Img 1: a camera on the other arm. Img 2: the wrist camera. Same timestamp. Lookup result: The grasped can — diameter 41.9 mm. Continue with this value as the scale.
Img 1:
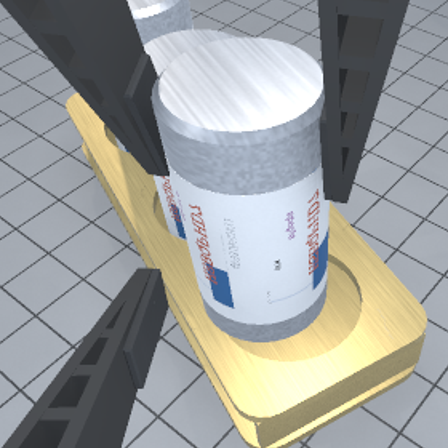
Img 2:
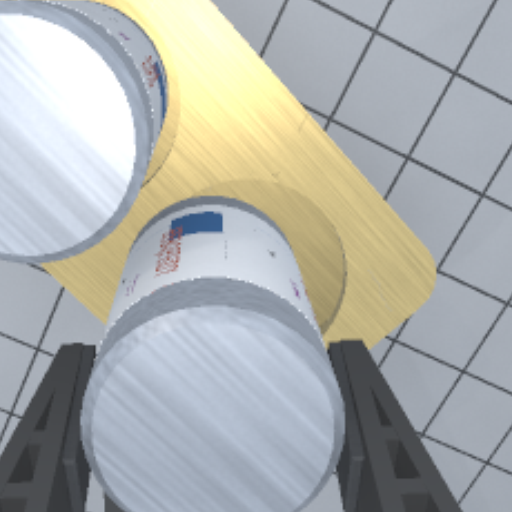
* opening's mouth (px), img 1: (289, 298)
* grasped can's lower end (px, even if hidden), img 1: (265, 293)
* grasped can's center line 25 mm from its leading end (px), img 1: (259, 244)
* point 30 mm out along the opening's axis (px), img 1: (286, 238)
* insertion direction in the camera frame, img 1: [0.00, 0.61, 0.79]
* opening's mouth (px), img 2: (246, 280)
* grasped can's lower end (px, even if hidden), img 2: (210, 279)
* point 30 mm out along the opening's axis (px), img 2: (252, 323)
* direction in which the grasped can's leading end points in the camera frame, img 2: [0.01, -0.41, 0.91]
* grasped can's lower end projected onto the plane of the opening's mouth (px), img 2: (210, 279)
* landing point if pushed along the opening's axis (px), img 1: (265, 293)
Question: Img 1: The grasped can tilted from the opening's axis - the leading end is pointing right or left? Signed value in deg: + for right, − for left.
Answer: 0.0
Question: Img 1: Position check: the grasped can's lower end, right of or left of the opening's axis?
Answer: left
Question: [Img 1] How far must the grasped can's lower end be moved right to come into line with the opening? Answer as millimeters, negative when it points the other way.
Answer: 8
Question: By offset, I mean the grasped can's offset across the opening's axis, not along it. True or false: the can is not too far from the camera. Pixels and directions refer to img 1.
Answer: False
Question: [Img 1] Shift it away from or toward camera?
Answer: Toward
